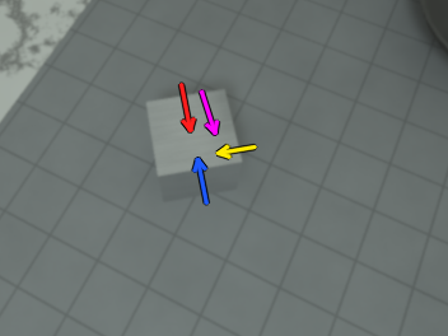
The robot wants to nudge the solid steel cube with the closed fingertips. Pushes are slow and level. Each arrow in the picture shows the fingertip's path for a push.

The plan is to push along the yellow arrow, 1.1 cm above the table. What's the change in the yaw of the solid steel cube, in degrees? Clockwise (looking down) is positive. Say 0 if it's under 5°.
0
